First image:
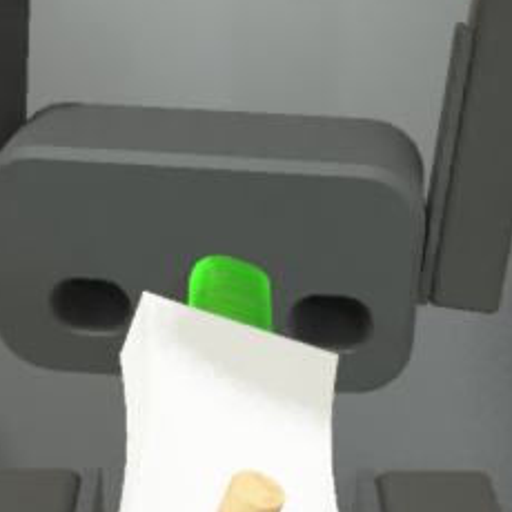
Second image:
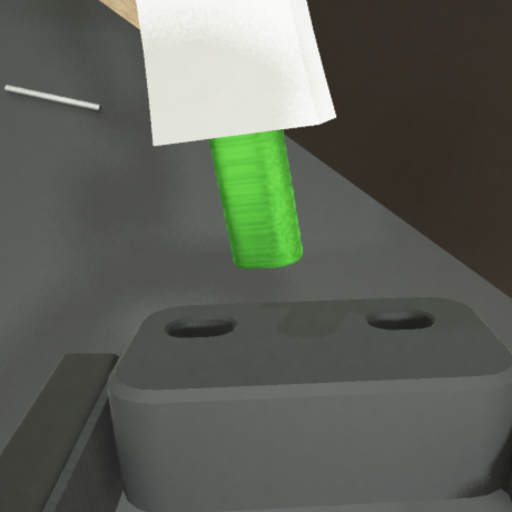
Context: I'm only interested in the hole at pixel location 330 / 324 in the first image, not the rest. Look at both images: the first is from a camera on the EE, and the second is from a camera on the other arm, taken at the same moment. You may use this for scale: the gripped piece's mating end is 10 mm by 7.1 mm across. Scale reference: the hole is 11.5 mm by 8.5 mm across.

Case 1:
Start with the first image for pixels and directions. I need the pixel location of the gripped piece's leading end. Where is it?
(230, 283)
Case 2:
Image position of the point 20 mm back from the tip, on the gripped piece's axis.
(229, 364)
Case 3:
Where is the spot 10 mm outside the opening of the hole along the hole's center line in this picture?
(326, 360)
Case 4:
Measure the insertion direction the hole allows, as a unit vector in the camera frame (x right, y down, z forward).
[0.12, -0.52, 0.84]
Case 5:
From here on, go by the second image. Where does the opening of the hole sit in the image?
(201, 326)
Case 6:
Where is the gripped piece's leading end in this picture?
(268, 260)
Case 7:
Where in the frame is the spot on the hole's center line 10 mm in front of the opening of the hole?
(196, 270)
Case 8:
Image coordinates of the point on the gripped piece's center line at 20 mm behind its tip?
(242, 115)
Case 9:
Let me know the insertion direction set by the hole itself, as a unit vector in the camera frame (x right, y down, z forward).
[0.01, 0.94, 0.35]
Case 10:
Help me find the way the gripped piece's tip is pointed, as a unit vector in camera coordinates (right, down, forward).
[0.15, 0.92, 0.36]
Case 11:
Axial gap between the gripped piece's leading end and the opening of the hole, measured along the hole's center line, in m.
0.0151 m
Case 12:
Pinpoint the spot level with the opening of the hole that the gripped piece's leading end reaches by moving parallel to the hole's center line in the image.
(272, 356)
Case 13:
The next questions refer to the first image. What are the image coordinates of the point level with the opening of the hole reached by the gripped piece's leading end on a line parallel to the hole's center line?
(245, 234)
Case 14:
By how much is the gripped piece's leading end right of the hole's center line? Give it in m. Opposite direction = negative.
-0.0142
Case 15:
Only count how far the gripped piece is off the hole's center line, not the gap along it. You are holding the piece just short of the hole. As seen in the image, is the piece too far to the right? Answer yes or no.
No
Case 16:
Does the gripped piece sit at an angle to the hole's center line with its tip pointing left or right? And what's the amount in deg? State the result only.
8 degrees left
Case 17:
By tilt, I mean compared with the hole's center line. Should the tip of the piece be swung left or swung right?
It should be swung right.
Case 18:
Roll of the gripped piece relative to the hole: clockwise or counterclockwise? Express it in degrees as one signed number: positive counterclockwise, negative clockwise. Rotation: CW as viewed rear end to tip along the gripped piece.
-20
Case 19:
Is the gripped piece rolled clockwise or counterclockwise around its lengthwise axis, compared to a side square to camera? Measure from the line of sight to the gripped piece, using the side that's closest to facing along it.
clockwise
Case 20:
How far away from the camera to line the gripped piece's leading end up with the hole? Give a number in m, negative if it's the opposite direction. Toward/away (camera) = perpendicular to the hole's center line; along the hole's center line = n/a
+0.0110
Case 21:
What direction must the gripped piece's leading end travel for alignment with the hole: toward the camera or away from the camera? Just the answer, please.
away
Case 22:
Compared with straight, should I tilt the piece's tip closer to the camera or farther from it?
Closer to the camera.
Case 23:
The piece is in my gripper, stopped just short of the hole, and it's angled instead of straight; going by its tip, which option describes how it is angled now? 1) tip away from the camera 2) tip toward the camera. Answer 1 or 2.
1
